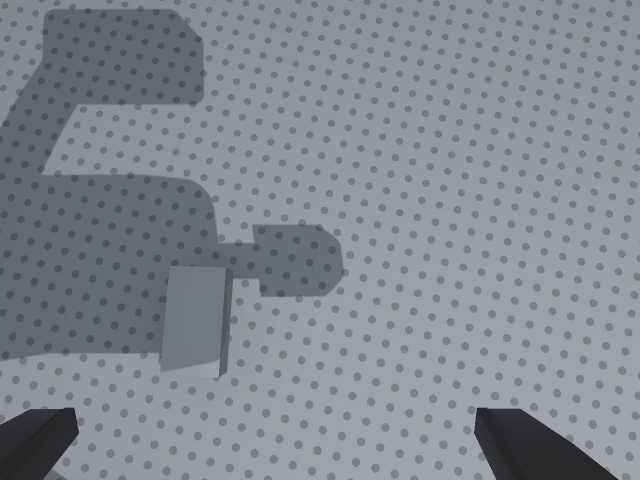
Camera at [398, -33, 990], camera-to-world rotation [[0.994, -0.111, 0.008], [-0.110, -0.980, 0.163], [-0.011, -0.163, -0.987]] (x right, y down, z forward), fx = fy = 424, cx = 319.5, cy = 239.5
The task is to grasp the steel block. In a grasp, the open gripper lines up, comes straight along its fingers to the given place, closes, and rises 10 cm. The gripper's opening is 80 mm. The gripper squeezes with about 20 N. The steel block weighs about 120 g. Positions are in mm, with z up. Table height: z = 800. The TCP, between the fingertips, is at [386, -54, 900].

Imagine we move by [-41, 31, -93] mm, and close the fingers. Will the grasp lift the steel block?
Yes.
